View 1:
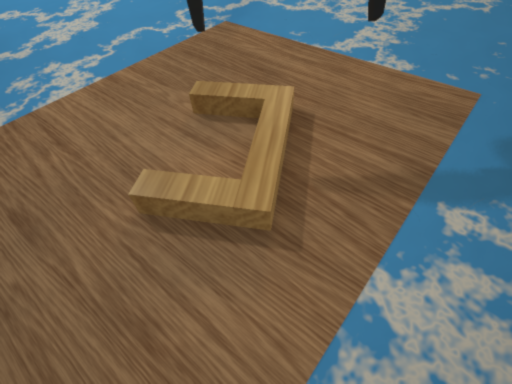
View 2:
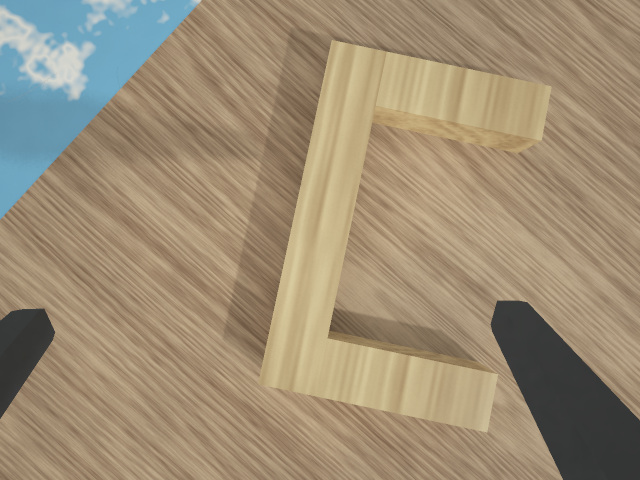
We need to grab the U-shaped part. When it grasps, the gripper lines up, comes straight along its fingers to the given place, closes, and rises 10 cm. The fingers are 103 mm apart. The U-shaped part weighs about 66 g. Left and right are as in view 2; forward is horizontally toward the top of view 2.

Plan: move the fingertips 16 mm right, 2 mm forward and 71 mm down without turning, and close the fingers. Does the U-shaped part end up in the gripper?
Yes.

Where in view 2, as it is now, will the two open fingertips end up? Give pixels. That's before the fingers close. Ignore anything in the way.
[201, 289] and [458, 285]

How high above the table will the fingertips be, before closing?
8 mm

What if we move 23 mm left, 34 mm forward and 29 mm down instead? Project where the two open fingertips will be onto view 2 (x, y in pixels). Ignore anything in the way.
[34, 194] and [375, 189]
